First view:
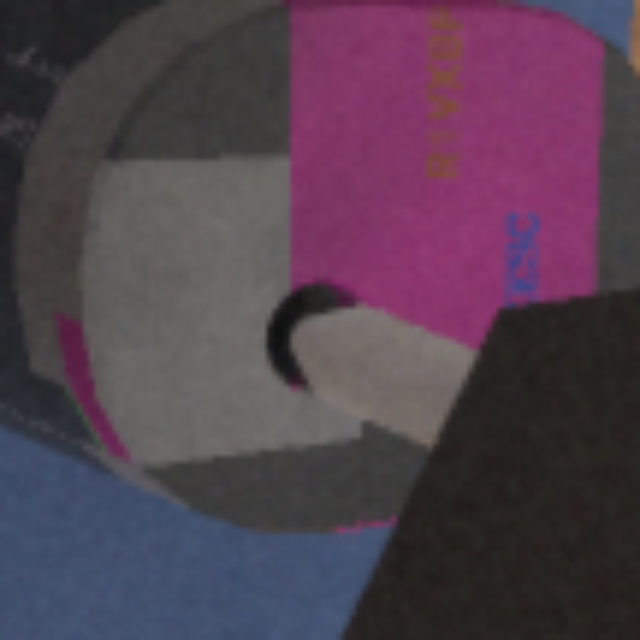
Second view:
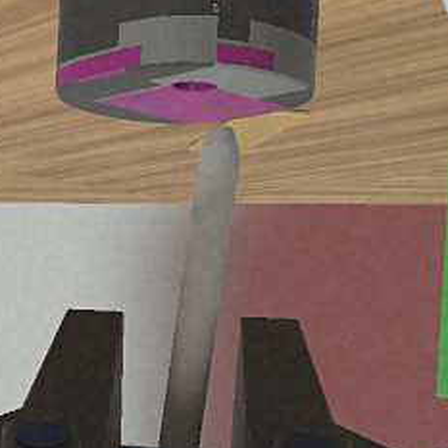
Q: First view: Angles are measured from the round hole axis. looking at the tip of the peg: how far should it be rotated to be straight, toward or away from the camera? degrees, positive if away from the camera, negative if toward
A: +5°
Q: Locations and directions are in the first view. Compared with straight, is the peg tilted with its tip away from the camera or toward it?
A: It's tilted with its tip toward the camera.
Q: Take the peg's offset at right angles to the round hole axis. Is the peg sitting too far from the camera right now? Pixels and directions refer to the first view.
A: No
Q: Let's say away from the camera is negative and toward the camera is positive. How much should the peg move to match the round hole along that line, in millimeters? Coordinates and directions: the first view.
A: -4 mm
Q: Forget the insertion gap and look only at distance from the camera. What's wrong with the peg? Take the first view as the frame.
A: Too close to the camera.
